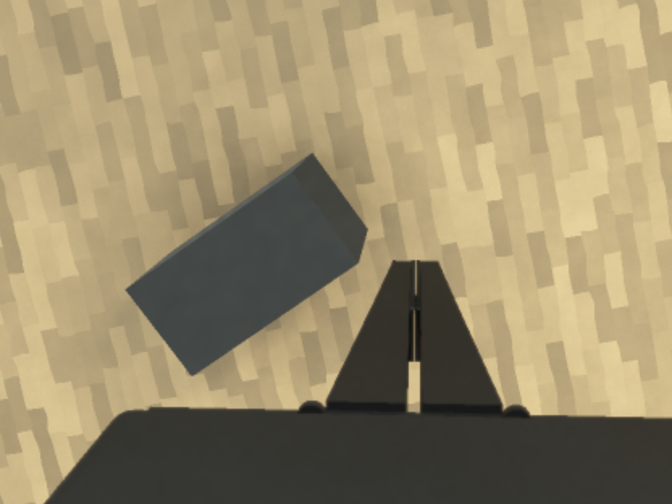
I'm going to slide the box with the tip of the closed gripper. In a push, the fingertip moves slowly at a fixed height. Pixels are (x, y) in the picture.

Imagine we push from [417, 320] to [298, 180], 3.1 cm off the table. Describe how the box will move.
It slides, and turns counterclockwise by about 45° (seen from above).
